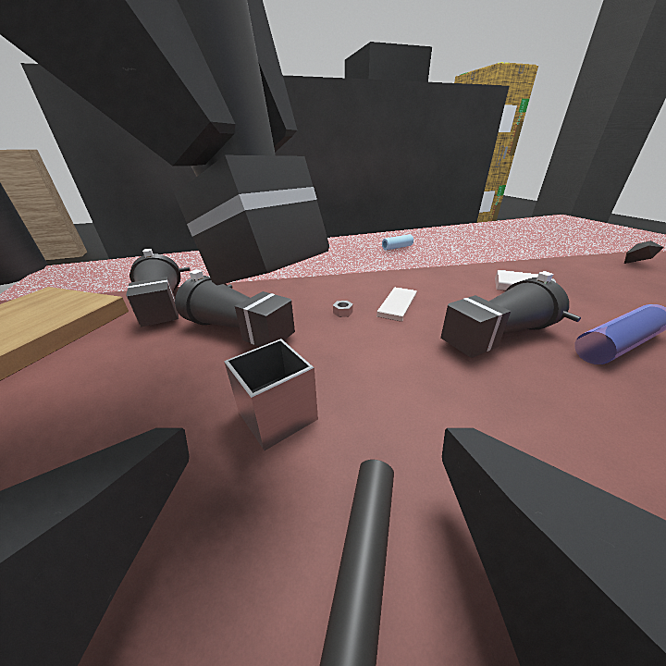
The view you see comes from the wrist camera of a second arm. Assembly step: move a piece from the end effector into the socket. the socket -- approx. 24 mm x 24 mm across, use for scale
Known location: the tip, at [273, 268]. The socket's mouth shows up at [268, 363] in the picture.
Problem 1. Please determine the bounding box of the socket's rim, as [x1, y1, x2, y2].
[228, 340, 309, 393]
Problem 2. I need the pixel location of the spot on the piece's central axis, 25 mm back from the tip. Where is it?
[237, 167]
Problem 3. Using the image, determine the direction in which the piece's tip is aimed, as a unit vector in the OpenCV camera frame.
[0.27, 0.90, 0.33]
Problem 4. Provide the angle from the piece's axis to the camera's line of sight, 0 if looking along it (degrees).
87°
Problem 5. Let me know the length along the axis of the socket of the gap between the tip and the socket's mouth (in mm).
45 mm
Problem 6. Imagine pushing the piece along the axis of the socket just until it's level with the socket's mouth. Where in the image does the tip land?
[290, 390]
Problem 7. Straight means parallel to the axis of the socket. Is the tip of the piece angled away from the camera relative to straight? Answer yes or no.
no
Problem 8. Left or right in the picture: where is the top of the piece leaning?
Left
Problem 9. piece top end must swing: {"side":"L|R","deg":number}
{"side":"R","deg":11}
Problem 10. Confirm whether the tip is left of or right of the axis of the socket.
right
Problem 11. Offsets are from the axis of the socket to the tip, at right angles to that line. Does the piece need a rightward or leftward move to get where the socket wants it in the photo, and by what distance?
Leftward, 6 mm
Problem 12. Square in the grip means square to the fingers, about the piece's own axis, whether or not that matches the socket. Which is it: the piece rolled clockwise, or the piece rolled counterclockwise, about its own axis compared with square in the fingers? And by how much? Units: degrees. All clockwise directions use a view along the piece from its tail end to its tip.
clockwise, 19°
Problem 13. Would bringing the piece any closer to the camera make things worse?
Yes
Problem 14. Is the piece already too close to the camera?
Yes
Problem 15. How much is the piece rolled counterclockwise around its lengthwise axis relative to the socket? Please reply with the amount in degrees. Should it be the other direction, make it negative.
17
